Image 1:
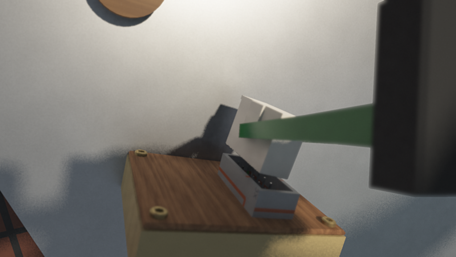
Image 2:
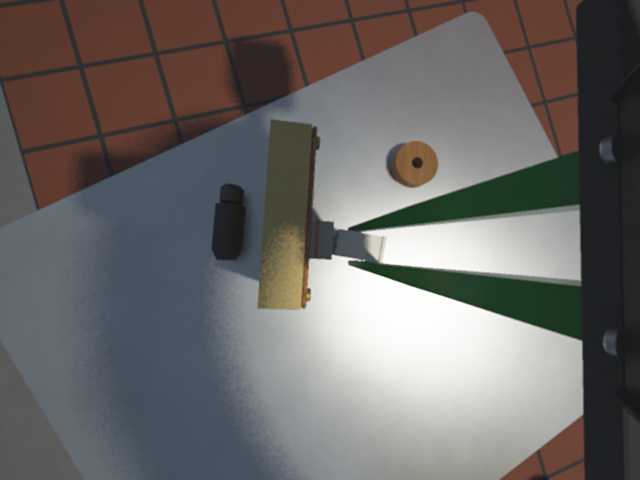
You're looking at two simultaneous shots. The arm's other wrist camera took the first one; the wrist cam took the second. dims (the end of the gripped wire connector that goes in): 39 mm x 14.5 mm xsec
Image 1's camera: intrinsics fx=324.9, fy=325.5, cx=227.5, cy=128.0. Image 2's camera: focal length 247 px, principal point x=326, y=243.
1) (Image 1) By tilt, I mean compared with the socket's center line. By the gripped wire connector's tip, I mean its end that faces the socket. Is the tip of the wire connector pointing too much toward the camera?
Yes

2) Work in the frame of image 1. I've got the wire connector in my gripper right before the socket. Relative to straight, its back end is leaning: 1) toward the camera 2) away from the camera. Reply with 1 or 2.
2

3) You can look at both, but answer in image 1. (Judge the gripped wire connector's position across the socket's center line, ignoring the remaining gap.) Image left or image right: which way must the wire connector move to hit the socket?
Image right

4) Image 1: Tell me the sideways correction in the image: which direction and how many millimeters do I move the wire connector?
Right, 3.0 mm

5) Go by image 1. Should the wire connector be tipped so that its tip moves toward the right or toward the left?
Its tip should move toward the right.

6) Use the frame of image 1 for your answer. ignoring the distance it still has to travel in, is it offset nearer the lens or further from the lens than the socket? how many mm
further from the lens, 4.7 mm

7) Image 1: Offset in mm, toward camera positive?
-4.7 mm
